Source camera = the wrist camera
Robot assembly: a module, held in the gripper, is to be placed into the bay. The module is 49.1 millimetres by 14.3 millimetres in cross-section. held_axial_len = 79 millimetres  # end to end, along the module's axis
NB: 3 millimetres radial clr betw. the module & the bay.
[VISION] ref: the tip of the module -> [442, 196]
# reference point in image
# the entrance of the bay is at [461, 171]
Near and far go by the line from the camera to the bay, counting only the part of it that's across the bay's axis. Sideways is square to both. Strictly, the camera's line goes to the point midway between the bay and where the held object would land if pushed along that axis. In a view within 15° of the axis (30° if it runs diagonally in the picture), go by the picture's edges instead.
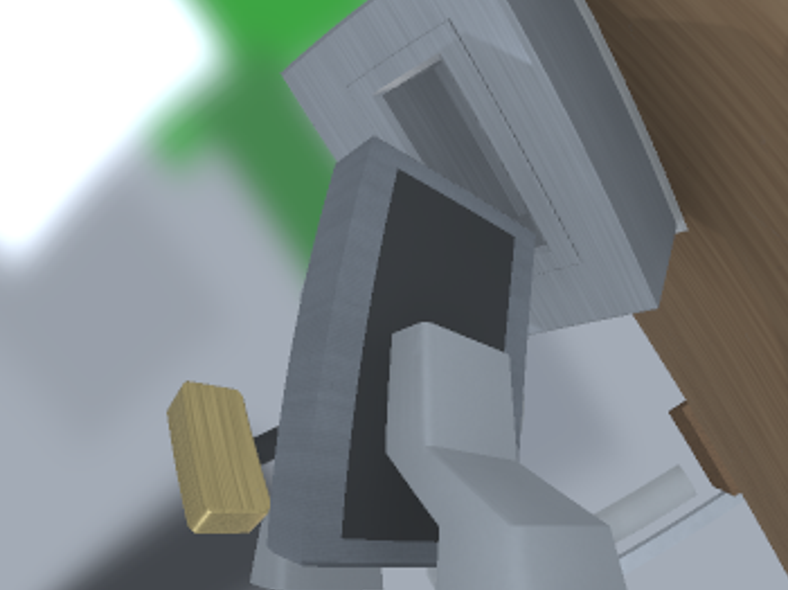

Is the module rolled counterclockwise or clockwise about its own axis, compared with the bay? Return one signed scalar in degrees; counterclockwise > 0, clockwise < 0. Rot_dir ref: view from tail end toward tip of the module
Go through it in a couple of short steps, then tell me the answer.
Across its tip, its midline runs from [358, 148] to [511, 236]
Matched to the bay, that would run from [364, 144] to [505, 238]
So it's rolled about 5° counterclockwise
=> 5

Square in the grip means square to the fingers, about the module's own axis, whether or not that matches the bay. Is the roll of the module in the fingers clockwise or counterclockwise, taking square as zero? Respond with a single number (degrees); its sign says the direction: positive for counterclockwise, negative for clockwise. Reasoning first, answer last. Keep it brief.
Across its tip, its midline runs from [358, 148] to [511, 236]
Square in the fingers, that would run from [360, 147] to [509, 237]
So it's rolled about 2° counterclockwise
=> 2

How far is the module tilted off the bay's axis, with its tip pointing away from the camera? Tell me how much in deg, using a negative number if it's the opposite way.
-14

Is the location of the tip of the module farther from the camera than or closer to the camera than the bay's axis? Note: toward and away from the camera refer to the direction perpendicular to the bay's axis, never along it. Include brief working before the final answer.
Tip at [442, 196], bay at [461, 171]
Gap along the axis ≈ 17.3 mm
Pushed straight in, it lands at [473, 166]
Its miss has a component of 12.0 px closer to the camera
Scale that way ≈ 3.25 px/mm
Offset = 12.0 / 3.25 = 3.7 mm
=> closer
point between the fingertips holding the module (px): [407, 361]
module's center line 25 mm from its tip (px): [426, 297]
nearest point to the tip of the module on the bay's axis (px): [430, 201]
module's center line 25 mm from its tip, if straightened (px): [386, 254]
